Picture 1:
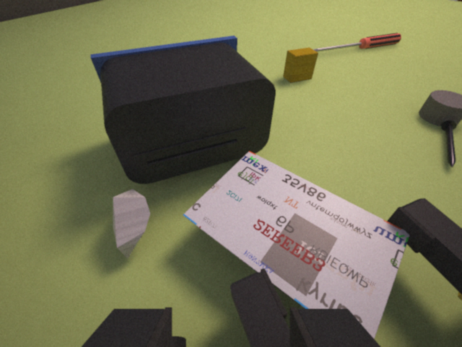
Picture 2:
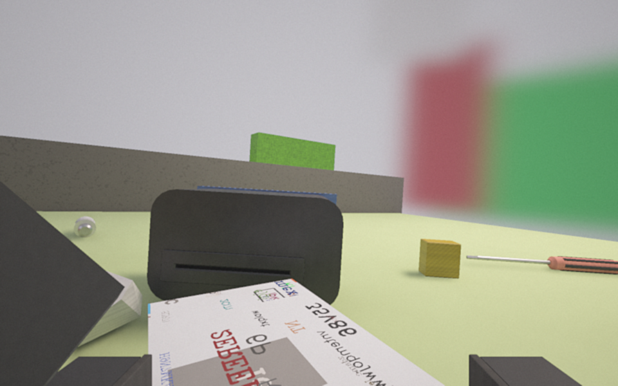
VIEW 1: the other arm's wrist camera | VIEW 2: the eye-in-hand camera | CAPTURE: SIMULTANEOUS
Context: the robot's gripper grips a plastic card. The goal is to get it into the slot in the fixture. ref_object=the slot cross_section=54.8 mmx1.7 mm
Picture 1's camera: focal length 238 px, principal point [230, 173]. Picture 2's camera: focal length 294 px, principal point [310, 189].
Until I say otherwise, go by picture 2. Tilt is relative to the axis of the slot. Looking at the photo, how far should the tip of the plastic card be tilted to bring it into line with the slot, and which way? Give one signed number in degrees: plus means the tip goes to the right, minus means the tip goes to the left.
29°

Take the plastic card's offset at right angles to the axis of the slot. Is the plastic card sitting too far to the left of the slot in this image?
No

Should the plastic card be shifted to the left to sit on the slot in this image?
Yes

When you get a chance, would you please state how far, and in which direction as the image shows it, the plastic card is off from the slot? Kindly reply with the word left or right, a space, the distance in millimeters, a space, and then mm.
right 5.7 mm

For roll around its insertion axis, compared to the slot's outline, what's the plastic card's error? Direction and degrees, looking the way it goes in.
Counterclockwise 3°

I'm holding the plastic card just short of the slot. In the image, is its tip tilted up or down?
Up

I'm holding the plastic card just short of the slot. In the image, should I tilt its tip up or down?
Down
